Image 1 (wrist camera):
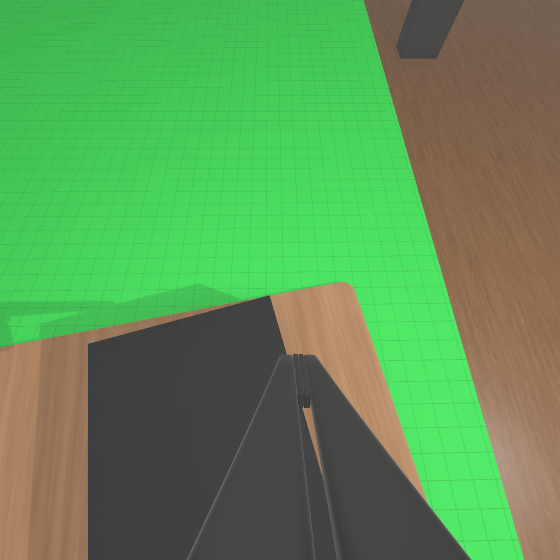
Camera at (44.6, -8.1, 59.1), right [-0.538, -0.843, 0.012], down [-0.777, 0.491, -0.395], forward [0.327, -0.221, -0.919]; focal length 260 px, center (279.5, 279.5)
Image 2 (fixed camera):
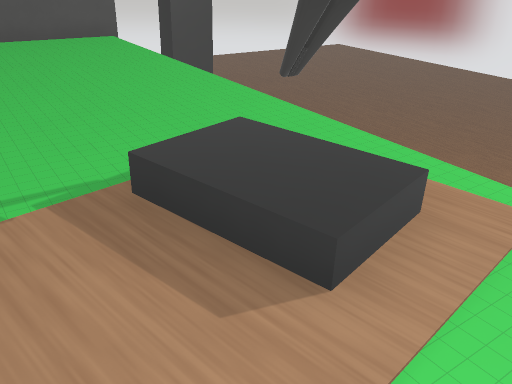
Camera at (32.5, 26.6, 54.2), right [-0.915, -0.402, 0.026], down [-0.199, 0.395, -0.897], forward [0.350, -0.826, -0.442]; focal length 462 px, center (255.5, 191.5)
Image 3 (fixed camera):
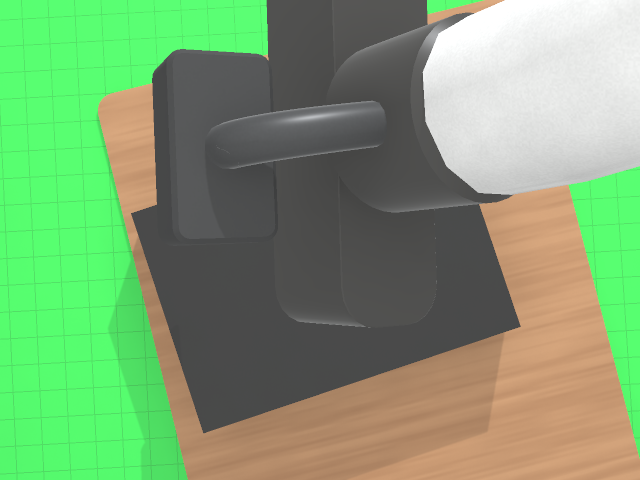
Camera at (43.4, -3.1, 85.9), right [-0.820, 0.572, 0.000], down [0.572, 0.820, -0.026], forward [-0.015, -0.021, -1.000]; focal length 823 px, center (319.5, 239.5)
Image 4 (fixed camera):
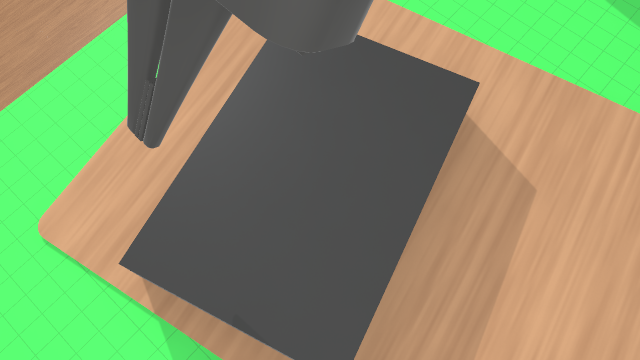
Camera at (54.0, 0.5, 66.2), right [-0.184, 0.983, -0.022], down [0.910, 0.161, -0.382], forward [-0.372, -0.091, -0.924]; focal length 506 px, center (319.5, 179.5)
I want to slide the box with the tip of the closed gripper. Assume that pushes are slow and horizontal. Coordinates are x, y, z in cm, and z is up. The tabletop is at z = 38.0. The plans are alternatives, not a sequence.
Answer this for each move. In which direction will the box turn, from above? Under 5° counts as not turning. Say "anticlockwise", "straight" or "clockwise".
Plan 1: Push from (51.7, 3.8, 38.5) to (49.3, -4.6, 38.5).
clockwise
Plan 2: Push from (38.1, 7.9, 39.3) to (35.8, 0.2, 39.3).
anticlockwise
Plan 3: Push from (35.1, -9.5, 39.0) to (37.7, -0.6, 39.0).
clockwise
